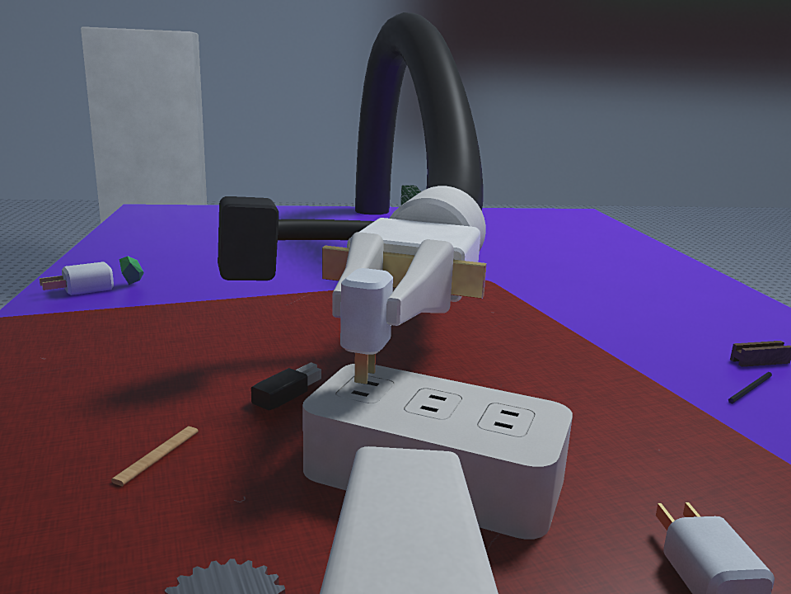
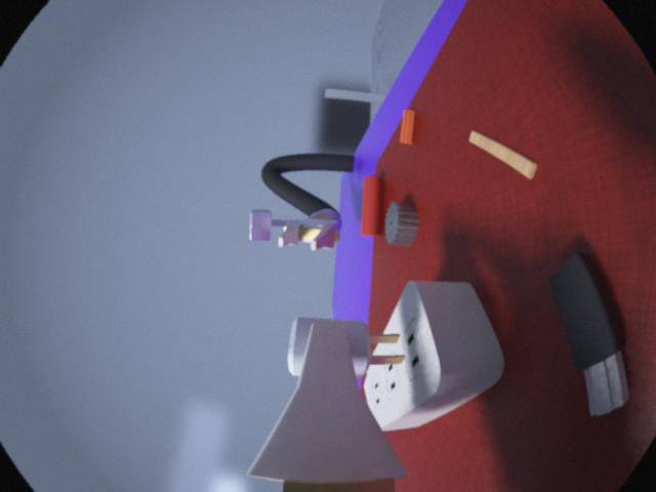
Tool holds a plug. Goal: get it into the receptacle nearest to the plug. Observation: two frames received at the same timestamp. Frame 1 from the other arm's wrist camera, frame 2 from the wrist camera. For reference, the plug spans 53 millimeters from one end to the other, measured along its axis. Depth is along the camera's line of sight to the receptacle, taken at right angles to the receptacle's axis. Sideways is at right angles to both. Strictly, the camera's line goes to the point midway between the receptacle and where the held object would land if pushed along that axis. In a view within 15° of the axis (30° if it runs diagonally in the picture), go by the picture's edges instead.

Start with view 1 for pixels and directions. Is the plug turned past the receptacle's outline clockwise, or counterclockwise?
counterclockwise
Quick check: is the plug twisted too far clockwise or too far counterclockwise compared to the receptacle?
counterclockwise
